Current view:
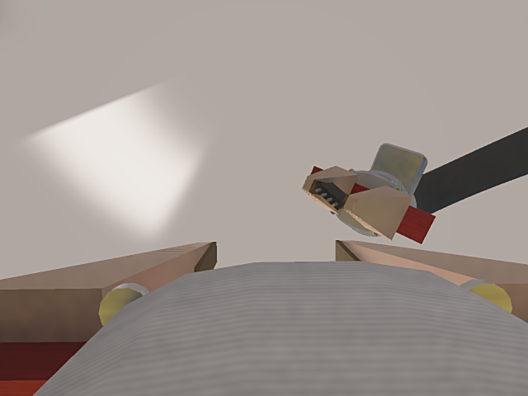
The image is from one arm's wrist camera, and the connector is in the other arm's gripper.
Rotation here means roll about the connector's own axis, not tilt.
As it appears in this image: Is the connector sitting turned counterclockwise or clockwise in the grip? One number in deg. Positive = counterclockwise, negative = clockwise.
-18
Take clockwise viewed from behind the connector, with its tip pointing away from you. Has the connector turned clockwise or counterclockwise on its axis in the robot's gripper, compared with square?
Counterclockwise
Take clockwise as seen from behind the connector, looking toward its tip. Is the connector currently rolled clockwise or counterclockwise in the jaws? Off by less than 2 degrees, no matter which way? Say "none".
Counterclockwise
